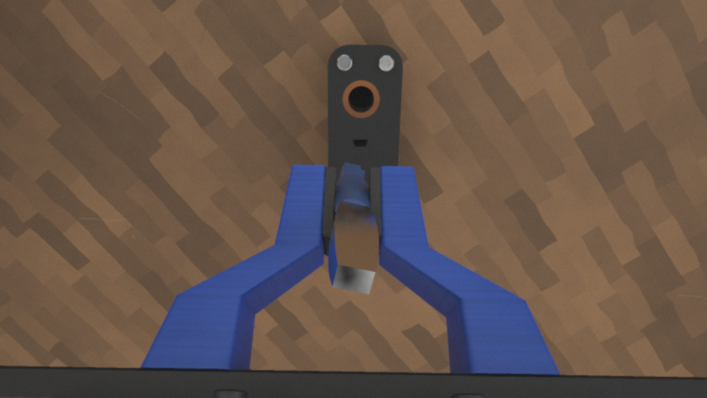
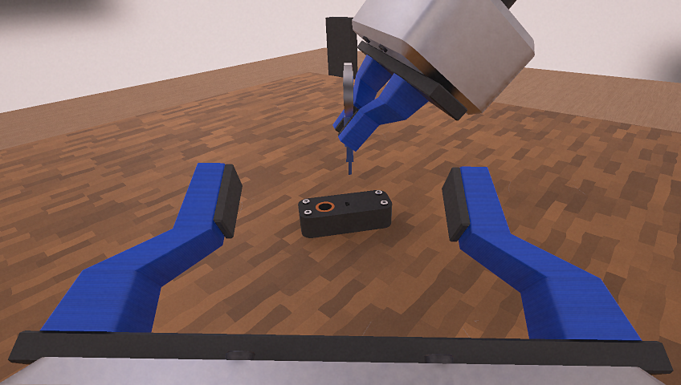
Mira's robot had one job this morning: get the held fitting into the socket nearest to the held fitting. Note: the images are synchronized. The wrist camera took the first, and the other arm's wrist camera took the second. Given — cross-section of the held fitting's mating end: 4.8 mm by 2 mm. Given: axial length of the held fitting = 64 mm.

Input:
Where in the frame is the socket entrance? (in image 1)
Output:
[360, 143]

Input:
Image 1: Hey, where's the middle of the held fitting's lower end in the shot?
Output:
[351, 166]

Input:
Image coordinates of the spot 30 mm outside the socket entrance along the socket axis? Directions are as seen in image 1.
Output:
[361, 165]

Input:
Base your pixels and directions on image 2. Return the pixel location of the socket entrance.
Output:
[347, 203]

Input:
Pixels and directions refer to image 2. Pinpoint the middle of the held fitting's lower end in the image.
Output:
[350, 173]

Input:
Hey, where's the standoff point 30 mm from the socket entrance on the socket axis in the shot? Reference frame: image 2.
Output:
[345, 162]

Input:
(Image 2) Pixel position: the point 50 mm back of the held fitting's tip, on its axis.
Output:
[348, 91]

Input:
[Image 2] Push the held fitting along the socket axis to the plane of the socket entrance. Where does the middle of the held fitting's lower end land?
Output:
[351, 205]

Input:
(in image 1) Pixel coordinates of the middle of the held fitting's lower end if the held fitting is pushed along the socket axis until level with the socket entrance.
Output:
[352, 149]

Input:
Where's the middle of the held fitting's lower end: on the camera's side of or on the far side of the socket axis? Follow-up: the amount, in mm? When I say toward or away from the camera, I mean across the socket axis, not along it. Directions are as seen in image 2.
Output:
camera's side, 2.3 mm
